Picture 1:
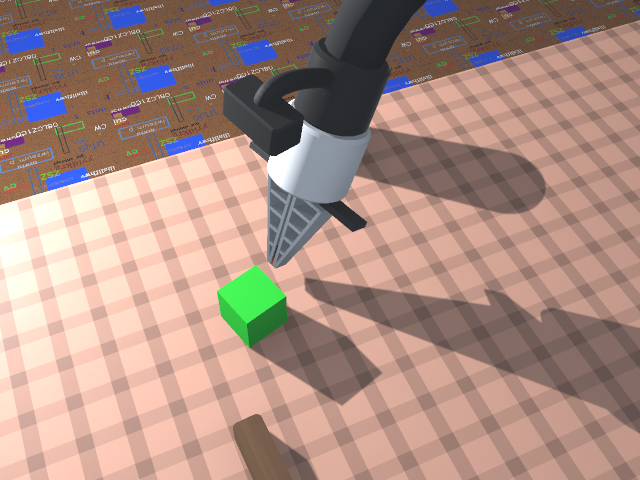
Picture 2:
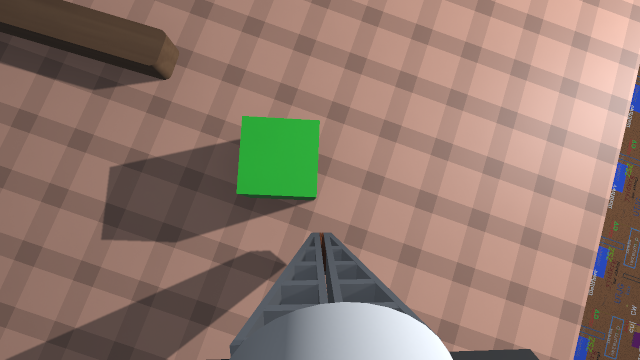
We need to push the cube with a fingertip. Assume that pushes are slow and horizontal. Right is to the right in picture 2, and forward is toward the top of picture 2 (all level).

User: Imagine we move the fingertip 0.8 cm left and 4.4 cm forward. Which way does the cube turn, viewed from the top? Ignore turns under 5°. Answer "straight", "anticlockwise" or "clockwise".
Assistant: anticlockwise

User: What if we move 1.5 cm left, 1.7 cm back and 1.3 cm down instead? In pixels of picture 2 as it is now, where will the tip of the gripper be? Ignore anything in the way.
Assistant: (295, 269)

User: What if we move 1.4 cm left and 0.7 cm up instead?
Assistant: (296, 243)

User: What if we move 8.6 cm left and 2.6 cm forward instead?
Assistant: (167, 197)

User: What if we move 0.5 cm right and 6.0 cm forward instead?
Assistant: (329, 138)
